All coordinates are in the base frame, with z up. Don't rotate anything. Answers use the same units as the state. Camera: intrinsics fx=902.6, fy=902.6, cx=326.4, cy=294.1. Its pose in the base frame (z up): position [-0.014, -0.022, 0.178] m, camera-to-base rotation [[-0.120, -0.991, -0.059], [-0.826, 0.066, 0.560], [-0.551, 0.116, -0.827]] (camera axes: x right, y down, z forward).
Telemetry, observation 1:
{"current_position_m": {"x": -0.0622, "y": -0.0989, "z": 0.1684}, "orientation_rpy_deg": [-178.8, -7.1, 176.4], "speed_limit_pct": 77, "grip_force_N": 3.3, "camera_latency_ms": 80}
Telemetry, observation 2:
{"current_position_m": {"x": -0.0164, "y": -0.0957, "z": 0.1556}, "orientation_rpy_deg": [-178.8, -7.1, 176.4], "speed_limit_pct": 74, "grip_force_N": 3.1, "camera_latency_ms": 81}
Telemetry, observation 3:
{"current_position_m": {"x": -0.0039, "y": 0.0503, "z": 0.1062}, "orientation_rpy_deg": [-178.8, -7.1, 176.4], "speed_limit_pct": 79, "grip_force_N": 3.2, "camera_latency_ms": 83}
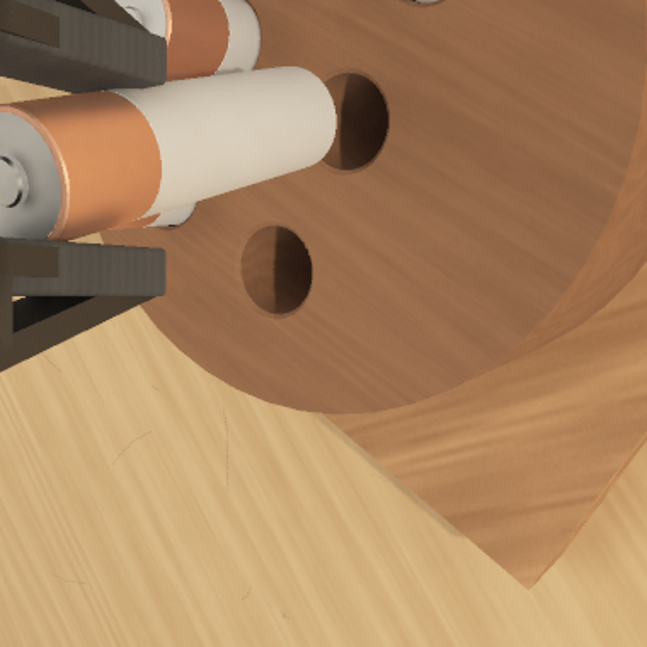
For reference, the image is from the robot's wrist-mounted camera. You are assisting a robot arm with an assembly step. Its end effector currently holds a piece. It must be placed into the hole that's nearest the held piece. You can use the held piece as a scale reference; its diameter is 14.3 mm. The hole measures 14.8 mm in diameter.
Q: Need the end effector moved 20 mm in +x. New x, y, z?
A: {"x": 0.0161, "y": 0.0503, "z": 0.1062}
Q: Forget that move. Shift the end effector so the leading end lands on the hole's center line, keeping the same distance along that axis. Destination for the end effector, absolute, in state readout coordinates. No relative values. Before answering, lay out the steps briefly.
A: Now at {"x": -0.0039, "y": 0.0503, "z": 0.1062}
Move by {"x": 0.0000, "y": -0.0001, "z": 0.0000}
x: -0.0039 + 0.0000 = -0.0039
y: 0.0503 - 0.0001 = 0.0502
z: 0.1062 + 0.0000 = 0.1062
Answer: {"x": -0.0039, "y": 0.0502, "z": 0.1062}
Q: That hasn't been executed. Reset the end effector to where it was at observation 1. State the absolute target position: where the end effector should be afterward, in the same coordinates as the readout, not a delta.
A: {"x": -0.0622, "y": -0.0989, "z": 0.1684}
